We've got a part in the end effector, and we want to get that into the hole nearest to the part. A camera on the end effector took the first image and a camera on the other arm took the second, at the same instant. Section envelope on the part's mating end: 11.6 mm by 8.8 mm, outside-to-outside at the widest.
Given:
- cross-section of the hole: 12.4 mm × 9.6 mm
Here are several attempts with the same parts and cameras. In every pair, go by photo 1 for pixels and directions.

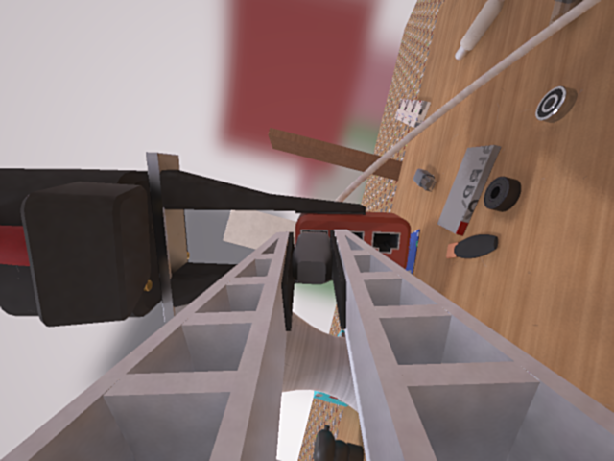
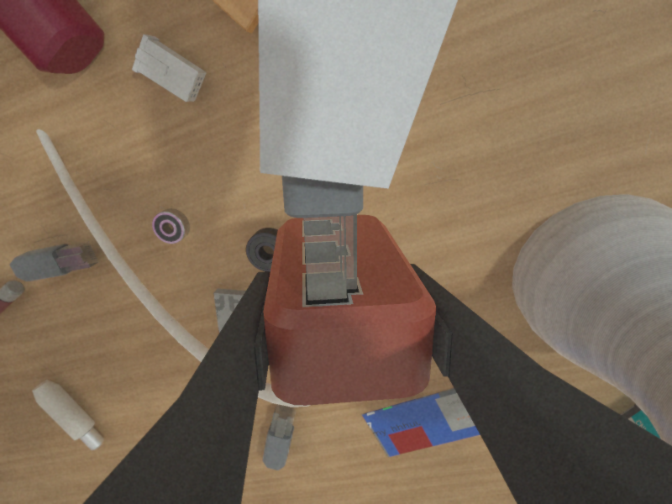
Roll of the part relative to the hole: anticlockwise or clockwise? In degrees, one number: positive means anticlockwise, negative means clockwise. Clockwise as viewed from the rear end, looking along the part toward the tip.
0
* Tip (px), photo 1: x=314, y=238
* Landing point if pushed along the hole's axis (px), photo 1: x=314, y=238

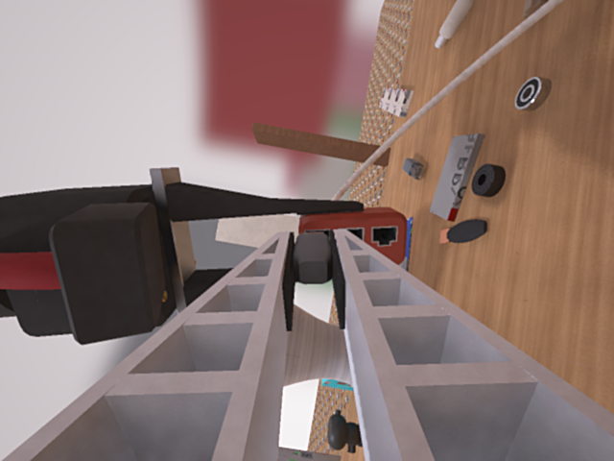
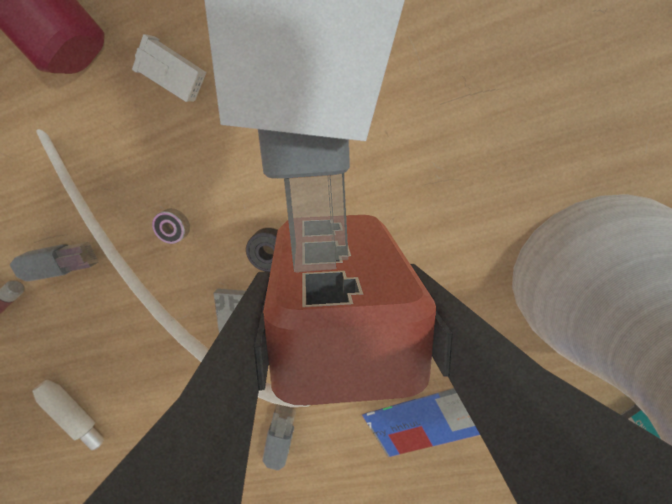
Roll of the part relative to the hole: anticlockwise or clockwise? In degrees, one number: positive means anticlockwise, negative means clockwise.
-1
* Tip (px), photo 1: x=311, y=238
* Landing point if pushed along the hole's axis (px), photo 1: x=311, y=234

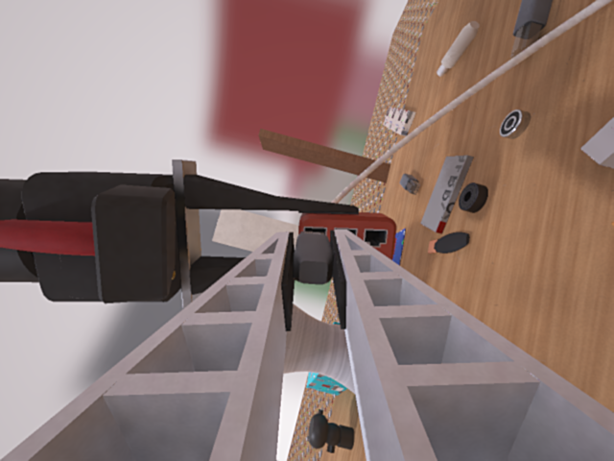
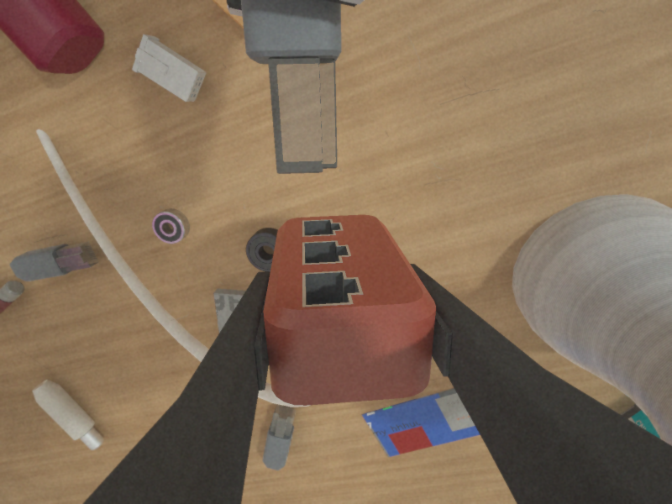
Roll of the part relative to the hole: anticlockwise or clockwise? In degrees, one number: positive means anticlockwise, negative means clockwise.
-2
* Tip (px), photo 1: x=311, y=238
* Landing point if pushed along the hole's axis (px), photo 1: x=311, y=228
